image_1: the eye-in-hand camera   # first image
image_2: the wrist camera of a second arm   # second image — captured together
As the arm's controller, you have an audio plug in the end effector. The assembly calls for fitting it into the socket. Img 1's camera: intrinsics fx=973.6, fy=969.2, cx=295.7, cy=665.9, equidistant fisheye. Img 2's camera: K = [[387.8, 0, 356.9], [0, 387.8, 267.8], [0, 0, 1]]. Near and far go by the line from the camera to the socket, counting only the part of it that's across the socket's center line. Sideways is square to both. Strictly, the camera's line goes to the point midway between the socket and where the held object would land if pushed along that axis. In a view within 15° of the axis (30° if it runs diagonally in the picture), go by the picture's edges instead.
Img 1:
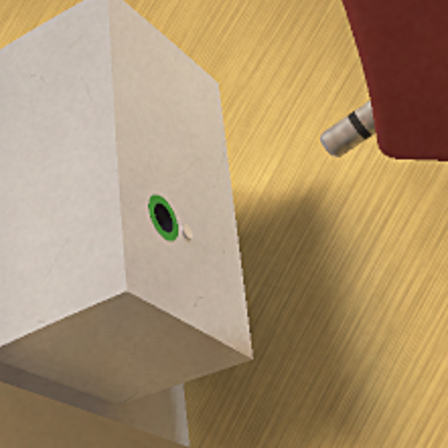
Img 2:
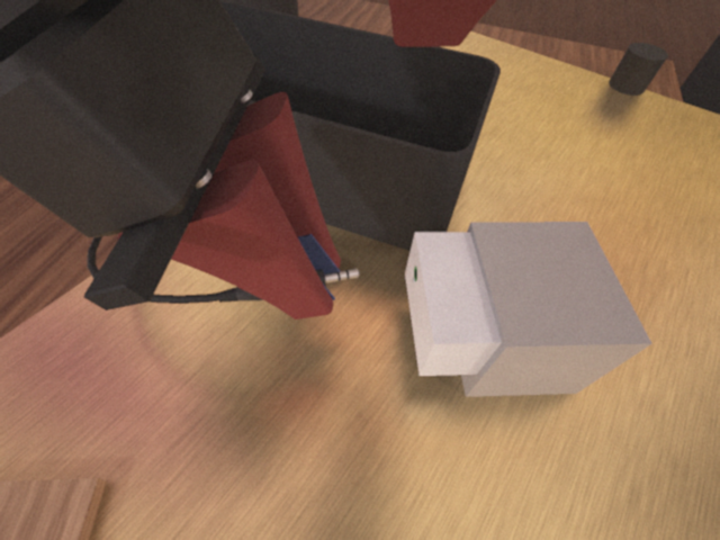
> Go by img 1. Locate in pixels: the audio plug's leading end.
[327, 148]

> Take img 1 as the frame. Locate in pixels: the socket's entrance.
[163, 217]

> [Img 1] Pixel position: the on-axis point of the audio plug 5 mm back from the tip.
[362, 123]

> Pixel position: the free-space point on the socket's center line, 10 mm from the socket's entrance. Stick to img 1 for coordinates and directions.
[233, 188]

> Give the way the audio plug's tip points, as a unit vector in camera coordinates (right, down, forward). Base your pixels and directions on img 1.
[-0.78, 0.39, 0.49]

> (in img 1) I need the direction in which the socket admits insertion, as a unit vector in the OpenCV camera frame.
[-0.88, 0.15, 0.45]

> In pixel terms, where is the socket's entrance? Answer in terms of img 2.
[415, 273]

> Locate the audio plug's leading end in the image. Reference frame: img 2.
[358, 272]

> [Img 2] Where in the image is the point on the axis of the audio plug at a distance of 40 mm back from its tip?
[253, 291]

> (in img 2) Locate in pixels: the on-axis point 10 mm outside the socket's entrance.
[390, 274]

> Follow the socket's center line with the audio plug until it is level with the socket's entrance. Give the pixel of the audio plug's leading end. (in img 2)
[416, 272]

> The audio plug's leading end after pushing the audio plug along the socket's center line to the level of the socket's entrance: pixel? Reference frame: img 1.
[158, 215]

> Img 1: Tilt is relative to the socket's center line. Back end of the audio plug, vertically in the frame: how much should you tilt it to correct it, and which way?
15°, down

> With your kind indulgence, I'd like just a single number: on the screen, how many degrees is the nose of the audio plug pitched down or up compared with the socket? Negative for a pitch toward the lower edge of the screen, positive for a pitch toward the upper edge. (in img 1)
-15°

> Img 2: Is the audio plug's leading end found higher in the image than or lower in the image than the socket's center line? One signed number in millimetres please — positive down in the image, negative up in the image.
-0.7
